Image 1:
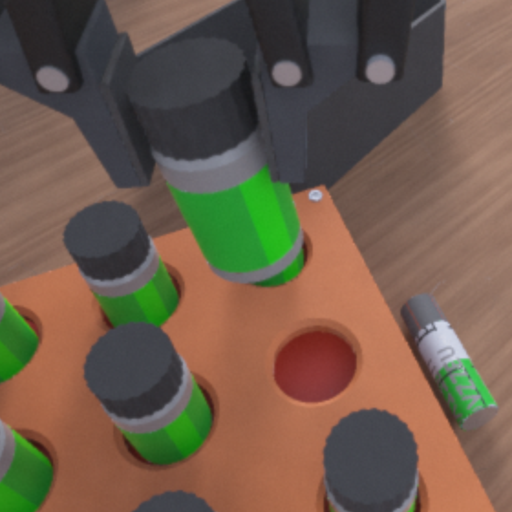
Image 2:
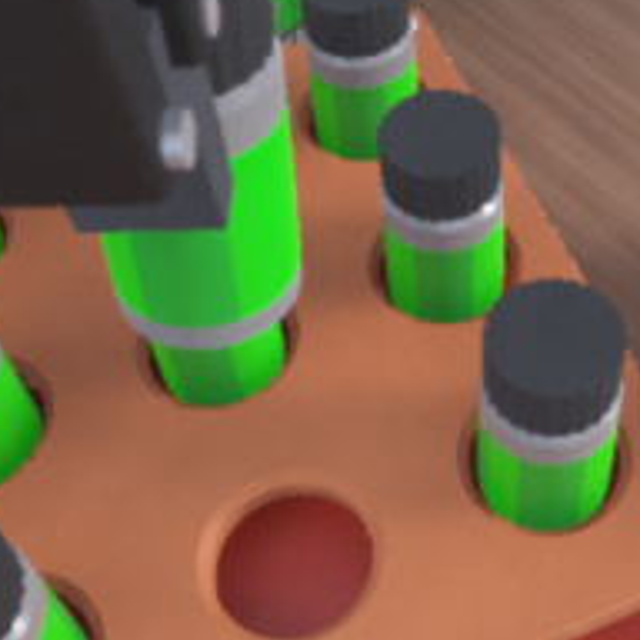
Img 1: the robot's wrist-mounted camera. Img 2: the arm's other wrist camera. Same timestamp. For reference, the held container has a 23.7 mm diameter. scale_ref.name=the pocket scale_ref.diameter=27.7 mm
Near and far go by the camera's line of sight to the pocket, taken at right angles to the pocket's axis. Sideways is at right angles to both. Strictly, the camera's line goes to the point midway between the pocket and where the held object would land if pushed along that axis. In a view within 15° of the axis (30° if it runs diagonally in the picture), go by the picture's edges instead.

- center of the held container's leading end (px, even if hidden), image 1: [256, 248]
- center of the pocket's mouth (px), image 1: [314, 360]
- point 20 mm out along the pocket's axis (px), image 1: [308, 329]
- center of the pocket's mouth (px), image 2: [290, 553]
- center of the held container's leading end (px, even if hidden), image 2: [211, 289]
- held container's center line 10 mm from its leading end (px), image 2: [202, 235]
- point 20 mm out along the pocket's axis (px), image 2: [274, 500]
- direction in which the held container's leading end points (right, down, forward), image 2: [-0.05, 0.72, 0.69]
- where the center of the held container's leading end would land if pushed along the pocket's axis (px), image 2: [279, 507]
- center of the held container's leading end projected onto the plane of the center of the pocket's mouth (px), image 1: [286, 368]

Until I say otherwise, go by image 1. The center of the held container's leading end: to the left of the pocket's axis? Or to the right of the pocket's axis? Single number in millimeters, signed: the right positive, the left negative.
-9

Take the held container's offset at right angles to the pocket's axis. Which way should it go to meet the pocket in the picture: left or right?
Right

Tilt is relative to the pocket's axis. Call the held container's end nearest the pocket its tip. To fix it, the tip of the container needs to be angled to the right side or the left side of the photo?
It needs to be angled to the left side.

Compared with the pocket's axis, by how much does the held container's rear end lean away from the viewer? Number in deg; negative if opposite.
4.4

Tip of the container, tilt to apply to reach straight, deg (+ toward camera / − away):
-4.4°

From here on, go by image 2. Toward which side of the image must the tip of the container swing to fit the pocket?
Right
